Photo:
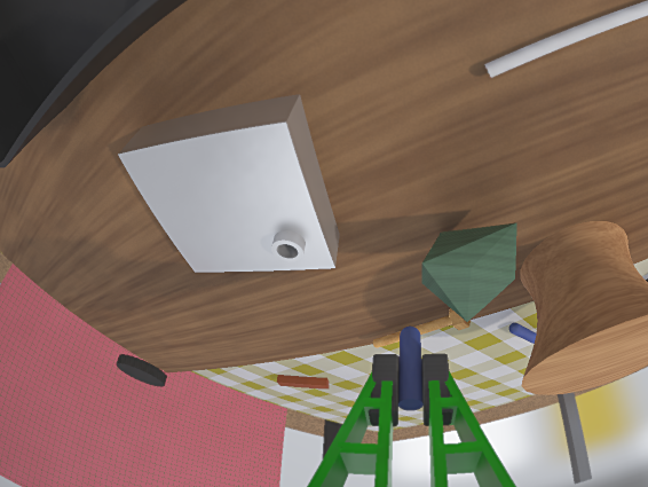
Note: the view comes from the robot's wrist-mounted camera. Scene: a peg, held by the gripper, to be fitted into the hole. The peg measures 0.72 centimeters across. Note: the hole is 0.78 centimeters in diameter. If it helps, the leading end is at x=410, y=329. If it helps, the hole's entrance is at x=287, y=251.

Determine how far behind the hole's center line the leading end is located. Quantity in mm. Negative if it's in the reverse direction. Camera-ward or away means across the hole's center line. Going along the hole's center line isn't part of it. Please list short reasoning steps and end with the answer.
Leading end at x=410, y=329, hole at x=287, y=251
Gap along the axis ≈ 19.4 mm
Pushed straight in, it lands at x=408, y=283
Its miss has a component of 20.2 px away from the viewer
Scale that way ≈ 1.65 px/mm
Offset = 20.2 / 1.65 = 12.2 mm
So: 12.2
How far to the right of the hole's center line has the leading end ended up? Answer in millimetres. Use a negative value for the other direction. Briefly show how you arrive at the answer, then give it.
Leading end at x=410, y=329, hole at x=287, y=251
Gap along the axis ≈ 19.4 mm
Pushed straight in, it lands at x=408, y=283
Its miss has a component of 124.7 px to the right
Scale that way ≈ 2.76 px/mm
Offset = 124.7 / 2.76 = 45.2 mm
So: 45.2
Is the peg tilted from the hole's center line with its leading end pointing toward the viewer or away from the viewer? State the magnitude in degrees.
away, 15°
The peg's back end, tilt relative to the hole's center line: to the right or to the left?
left
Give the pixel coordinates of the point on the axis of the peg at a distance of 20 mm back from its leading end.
x=410, y=374
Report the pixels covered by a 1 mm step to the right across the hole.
2.8
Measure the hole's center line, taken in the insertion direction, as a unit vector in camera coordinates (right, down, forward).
[-0.03, -0.68, 0.73]
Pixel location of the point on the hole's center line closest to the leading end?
x=276, y=298
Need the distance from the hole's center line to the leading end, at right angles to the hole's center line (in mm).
46.8 mm
